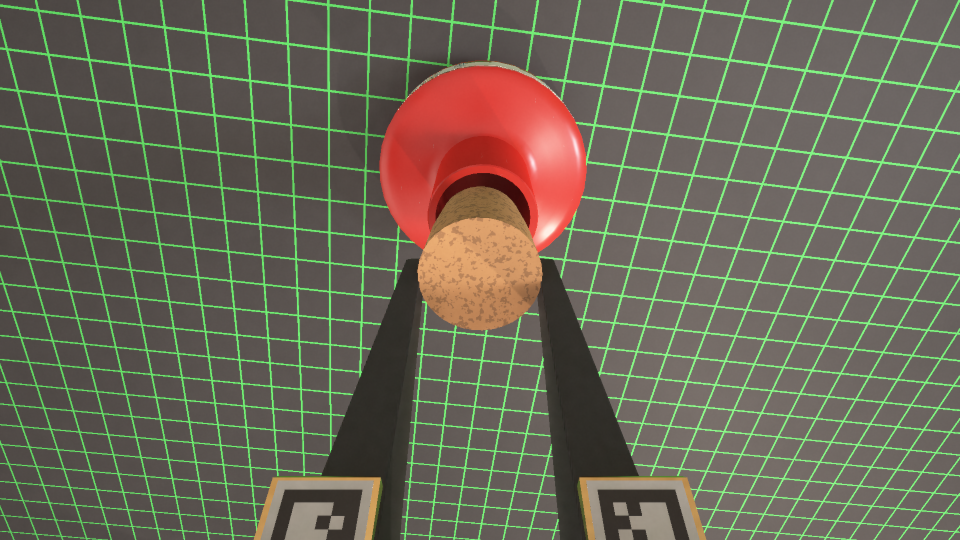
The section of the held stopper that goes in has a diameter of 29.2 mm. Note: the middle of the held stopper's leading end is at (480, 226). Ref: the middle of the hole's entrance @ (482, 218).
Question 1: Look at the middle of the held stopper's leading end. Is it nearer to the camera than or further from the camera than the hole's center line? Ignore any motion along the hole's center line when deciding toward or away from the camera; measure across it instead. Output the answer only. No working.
further
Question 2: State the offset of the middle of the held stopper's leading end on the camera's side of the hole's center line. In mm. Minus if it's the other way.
-2.1
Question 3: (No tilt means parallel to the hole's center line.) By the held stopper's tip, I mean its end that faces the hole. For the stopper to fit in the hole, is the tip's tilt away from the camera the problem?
Yes
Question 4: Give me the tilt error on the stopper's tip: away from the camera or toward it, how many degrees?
Away from the camera, 2°
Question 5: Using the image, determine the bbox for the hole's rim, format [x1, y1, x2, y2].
[435, 173, 529, 261]
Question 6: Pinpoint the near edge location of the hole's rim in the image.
(483, 172)
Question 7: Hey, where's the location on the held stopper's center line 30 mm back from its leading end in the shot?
(480, 266)
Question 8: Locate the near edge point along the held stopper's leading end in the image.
(480, 186)
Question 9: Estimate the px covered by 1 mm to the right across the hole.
3.2
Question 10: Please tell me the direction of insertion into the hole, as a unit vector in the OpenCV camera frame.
[0.00, -0.45, 0.89]
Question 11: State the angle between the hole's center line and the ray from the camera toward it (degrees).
21 degrees
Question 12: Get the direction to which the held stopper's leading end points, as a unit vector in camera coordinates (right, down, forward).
[0.00, -0.42, 0.91]
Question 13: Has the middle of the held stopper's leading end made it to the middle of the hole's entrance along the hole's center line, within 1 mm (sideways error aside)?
yes
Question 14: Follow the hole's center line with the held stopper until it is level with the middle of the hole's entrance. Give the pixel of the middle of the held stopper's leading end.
(480, 225)
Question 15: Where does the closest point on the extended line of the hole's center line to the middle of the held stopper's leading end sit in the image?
(482, 219)
